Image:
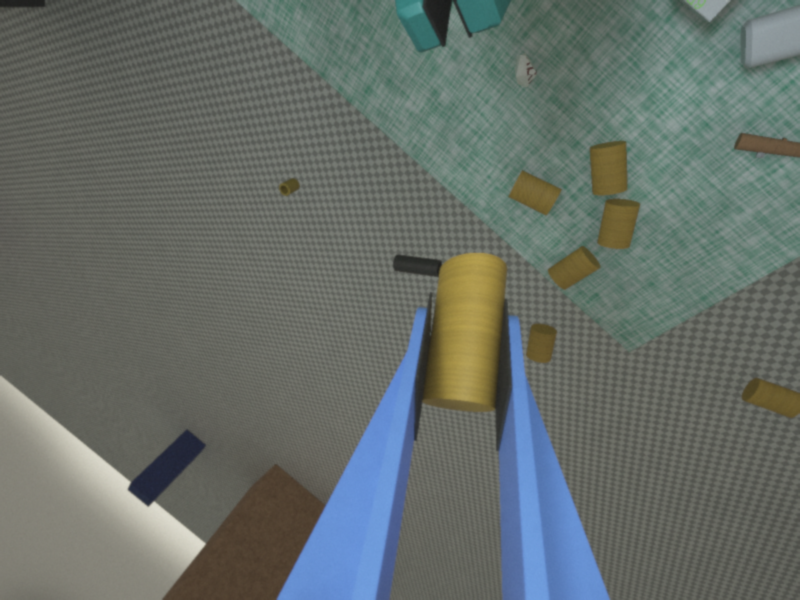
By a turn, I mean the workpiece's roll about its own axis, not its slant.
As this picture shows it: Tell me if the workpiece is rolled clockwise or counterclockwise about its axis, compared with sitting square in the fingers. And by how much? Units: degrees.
clockwise, 17°
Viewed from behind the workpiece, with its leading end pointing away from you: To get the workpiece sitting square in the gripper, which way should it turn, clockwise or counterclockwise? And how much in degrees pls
counterclockwise, 17°
